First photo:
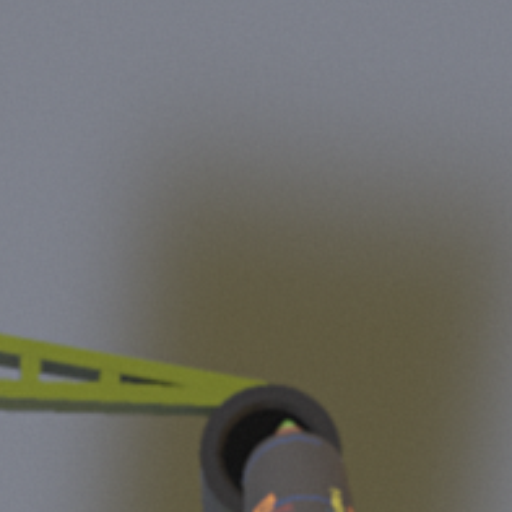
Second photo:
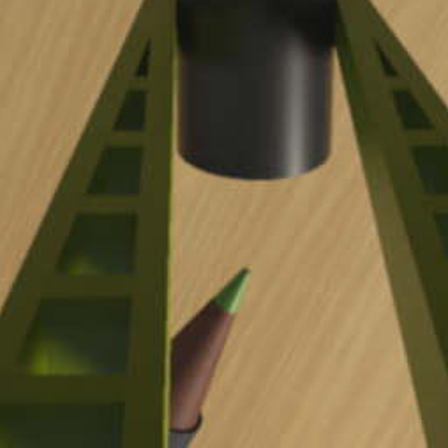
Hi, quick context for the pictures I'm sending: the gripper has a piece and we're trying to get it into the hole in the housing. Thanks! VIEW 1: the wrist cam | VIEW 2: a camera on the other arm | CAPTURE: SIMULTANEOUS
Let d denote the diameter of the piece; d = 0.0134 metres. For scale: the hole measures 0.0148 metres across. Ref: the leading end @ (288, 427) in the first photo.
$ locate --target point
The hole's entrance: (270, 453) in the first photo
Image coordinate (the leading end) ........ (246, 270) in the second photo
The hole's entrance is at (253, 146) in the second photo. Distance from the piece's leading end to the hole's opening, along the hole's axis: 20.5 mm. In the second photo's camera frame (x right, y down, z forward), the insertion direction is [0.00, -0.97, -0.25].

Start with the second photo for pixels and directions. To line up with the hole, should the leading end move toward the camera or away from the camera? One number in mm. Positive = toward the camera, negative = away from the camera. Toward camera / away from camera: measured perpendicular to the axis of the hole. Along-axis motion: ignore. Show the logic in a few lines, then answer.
The second photo: leading end at (246, 270), hole at (253, 146)
The first photo: leading end at (288, 427), hole at (270, 453)
Let g be the gap along the axis, d the offset away from the second photo's camera, and s the offset to the right in the second photo
s ≈ -0.8 mm
In the second photo it looks 17.9 mm out along the axis: 0.91 g - 0.41 d = 17.9
In the first photo it looks 2.0 mm across the axis (right is positive): 0.98 d - 0.18 s = 2.0
Solving: g = 20.5 mm, d = 1.9 mm
Answer: 1.9
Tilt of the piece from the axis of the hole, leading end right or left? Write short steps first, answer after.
Leading end at (246, 270)
20 mm back along its center line: (180, 375)
If it were straight, that would be at (245, 390)
The difference has a component of 65.2 px left
At about 6.63 px/mm, that's 65.2 / 6.63 = 9.8 mm
Its back end leans asin(9.8 / 20) = 29° that way, so its leading end points right
Answer: right
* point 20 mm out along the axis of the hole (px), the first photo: (274, 423)
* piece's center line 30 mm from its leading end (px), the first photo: (297, 494)
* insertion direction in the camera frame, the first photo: [-0.01, 0.14, 0.99]
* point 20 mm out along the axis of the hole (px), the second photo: (252, 274)
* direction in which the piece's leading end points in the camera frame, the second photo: [0.49, -0.84, -0.22]
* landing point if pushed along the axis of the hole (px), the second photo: (248, 140)
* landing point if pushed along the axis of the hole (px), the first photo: (283, 457)
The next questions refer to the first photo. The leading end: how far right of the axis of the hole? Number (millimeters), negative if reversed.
1.9
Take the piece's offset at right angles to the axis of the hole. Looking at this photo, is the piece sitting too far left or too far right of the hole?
It's sitting too far right.
